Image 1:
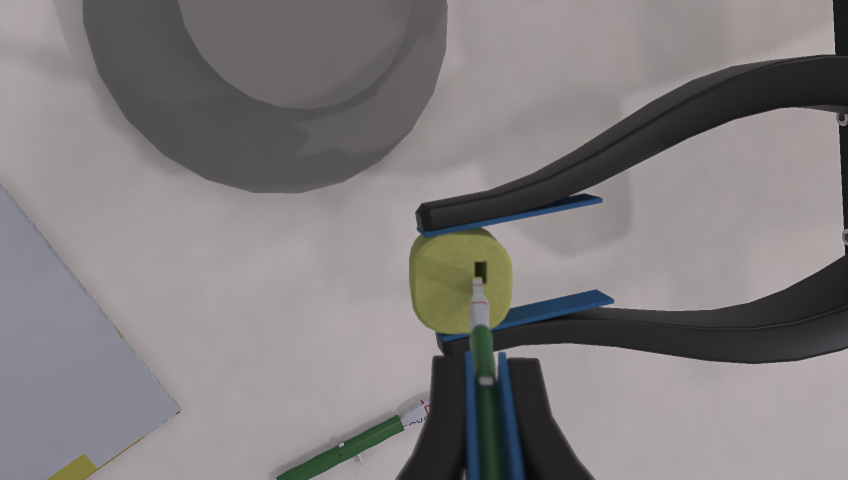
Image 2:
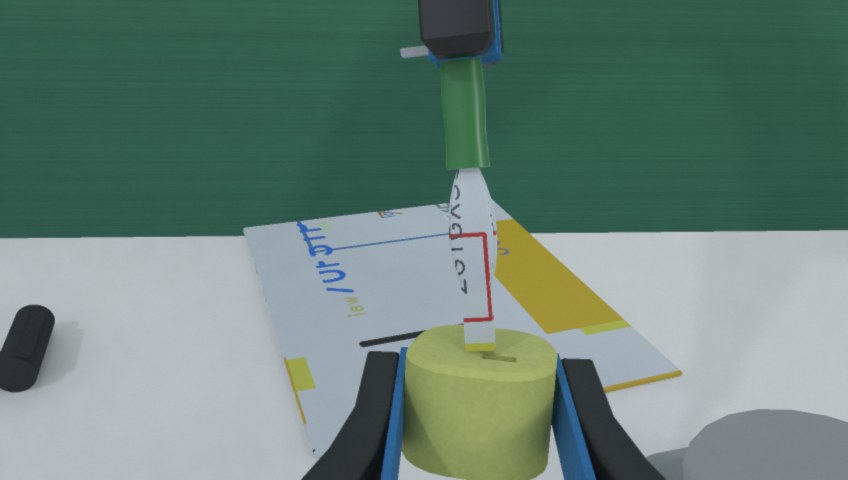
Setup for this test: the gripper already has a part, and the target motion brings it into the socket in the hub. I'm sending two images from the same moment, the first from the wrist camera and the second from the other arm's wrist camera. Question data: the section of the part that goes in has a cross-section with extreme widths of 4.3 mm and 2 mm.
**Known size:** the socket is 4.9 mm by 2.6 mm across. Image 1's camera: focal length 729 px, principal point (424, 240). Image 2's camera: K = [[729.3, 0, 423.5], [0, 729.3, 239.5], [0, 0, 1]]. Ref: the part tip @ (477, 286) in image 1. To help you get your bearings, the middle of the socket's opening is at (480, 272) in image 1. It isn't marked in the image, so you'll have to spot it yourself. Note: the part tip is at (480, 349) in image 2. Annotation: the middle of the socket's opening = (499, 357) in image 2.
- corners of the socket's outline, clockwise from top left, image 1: (474, 261), (486, 261), (486, 283), (474, 283)
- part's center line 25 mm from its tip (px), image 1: (480, 336)
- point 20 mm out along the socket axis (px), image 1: (493, 295)
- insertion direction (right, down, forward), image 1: [-0.05, -0.17, 0.98]
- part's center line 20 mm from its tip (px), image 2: (471, 213)
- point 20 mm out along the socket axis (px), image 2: (509, 221)
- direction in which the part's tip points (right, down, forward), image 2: [0.07, 1.00, 0.06]
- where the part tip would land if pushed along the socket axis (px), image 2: (480, 353)
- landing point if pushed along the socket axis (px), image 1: (476, 285)
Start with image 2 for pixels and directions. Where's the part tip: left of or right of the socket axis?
left
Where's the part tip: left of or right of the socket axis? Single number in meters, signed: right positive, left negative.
-0.0027
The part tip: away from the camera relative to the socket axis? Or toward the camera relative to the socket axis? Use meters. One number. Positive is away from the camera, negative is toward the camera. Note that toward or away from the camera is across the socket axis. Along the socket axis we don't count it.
0.0010
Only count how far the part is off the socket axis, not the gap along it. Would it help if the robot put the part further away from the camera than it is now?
No
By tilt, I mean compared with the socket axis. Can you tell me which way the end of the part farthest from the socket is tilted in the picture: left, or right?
Left
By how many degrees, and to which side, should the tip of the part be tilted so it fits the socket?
8° to the left
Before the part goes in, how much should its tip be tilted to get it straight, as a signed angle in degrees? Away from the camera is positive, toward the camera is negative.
+6°
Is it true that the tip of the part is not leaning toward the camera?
No
